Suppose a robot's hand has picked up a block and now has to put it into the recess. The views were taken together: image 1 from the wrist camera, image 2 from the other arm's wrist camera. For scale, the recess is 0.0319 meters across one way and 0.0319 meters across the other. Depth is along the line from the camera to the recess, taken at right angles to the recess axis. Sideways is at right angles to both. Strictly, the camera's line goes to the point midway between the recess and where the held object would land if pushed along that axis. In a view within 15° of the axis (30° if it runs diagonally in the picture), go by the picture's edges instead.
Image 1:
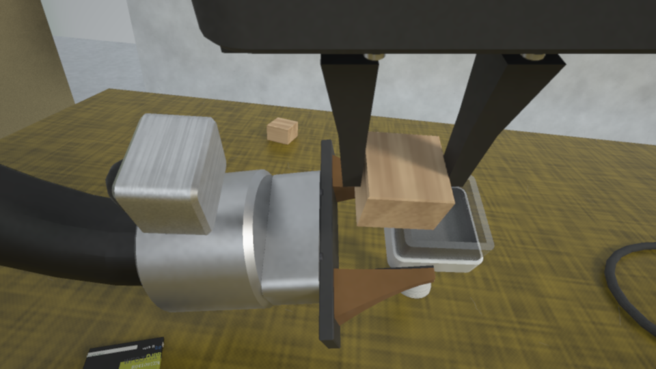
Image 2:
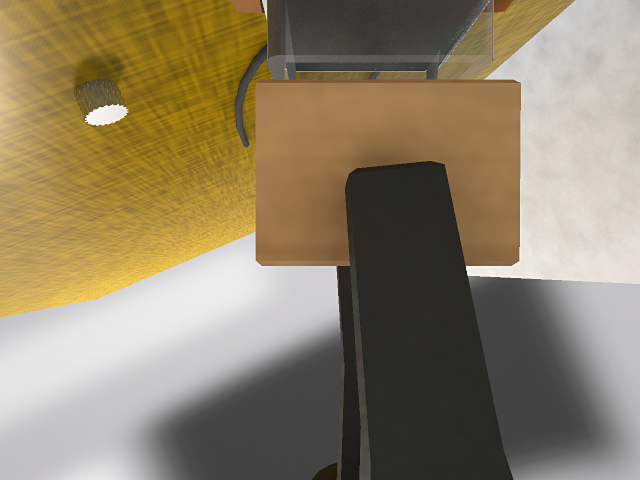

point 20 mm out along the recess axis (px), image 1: (462, 182)
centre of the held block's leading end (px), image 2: (371, 114)
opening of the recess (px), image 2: (368, 93)
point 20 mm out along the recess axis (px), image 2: (368, 190)
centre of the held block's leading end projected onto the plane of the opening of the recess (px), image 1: (383, 209)
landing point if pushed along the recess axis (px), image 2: (372, 32)
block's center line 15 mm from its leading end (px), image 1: (401, 173)
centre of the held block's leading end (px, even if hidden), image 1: (391, 195)
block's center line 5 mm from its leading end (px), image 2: (371, 149)
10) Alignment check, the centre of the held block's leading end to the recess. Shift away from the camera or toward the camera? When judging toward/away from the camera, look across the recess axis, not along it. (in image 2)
away
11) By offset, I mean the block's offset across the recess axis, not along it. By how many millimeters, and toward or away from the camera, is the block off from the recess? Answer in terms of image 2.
27 mm toward the camera.
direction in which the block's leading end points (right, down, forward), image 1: [-0.10, 0.55, 0.83]
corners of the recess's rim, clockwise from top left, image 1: (402, 175), (469, 179), (486, 243), (412, 239)
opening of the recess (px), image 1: (442, 207)
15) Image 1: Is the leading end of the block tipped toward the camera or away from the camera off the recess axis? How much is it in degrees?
0°
